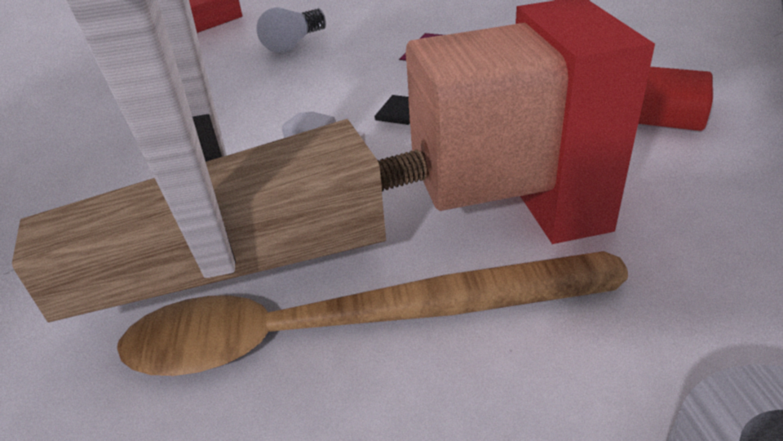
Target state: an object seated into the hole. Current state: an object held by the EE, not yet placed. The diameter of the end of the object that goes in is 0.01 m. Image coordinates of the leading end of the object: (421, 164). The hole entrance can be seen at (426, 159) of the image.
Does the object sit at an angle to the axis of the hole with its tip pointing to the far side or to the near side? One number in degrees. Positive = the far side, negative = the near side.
8
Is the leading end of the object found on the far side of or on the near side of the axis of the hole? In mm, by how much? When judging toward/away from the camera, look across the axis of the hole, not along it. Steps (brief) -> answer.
Tip at (421, 164), hole at (426, 159)
Gap along the axis ≈ 0.9 mm
Pushed straight in, it lands at (424, 163)
Its miss has a component of 3.1 px to the far side
Scale that way ≈ 0.63 px/mm
Offset = 3.1 / 0.63 = 4.9 mm
Answer: 4.9 mm to the far side
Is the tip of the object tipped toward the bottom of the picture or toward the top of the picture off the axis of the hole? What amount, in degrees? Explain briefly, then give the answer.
Tip at (421, 164)
50 mm back along its center line: (261, 208)
If it were straight, that would be at (258, 193)
The difference has a component of 14.2 px toward the bottom of the picture
At about 3.43 px/mm, that's 14.2 / 3.43 = 4.1 mm
Its rear end leans asin(4.1 / 50) = 5° that way, so its tip points toward the top of the picture
Answer: 5° up
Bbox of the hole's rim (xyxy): [421, 141, 431, 178]
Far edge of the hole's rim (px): (422, 160)
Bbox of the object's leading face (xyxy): [415, 149, 427, 179]
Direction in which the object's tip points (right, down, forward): [0.93, -0.27, 0.25]
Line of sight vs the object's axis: 71°
